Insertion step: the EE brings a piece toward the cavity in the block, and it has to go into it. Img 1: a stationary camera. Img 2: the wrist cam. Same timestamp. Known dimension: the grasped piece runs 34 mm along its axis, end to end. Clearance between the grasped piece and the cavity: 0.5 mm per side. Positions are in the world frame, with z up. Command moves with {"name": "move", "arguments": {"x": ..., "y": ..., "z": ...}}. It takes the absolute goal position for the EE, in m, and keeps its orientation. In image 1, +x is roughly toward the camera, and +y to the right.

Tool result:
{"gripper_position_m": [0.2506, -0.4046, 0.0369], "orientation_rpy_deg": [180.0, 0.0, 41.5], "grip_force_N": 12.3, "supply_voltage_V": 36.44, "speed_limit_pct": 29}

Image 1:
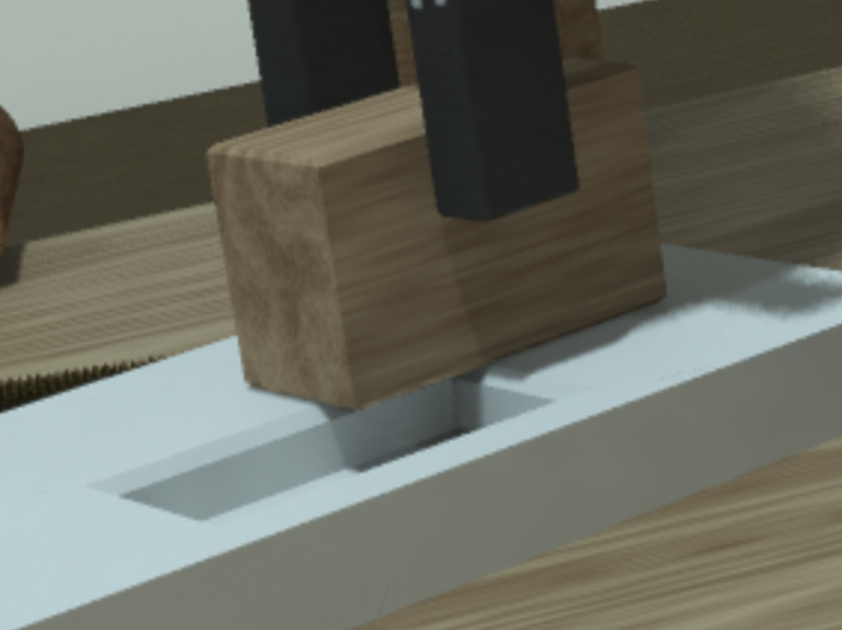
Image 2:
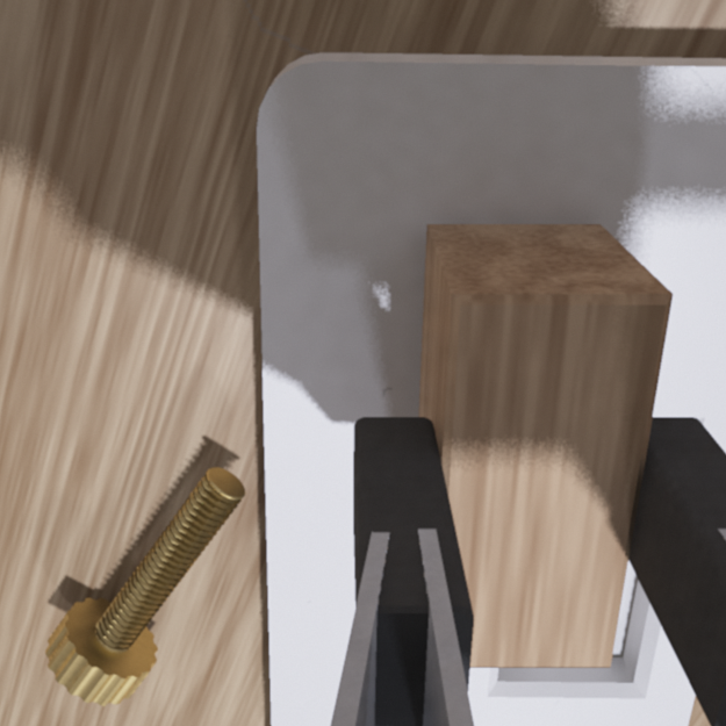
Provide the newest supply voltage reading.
36.44 V
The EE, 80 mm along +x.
{"name": "move", "arguments": {"x": 0.3306, "y": -0.4046, "z": 0.0369}}
